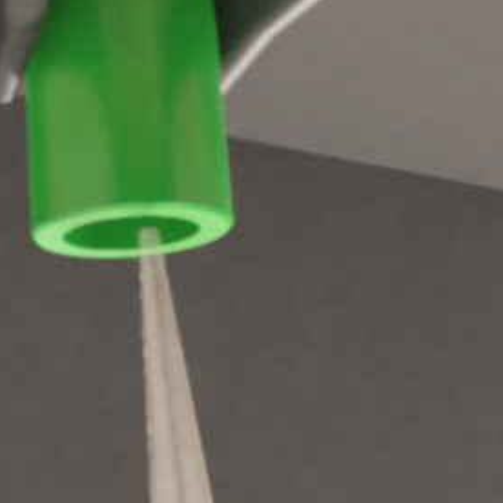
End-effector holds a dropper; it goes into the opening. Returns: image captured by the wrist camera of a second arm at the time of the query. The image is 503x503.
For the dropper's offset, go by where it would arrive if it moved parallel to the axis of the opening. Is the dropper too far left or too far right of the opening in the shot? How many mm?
Right, 1.8 mm
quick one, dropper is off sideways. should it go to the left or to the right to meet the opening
to the left
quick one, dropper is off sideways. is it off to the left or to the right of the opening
to the right
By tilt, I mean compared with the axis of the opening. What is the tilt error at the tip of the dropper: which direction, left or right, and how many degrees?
Left, 3°
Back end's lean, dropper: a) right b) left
a
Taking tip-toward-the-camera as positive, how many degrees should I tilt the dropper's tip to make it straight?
-2 degrees
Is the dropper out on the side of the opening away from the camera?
No
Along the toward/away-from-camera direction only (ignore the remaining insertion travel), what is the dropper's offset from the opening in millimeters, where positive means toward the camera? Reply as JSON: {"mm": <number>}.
{"mm": 1.8}
